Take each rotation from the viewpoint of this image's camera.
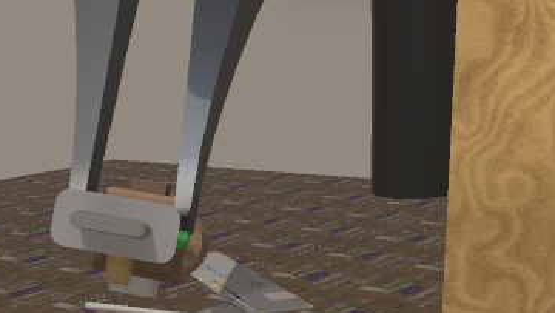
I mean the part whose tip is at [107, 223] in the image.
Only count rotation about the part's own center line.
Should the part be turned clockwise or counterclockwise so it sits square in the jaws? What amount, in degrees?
counterclockwise, 11°
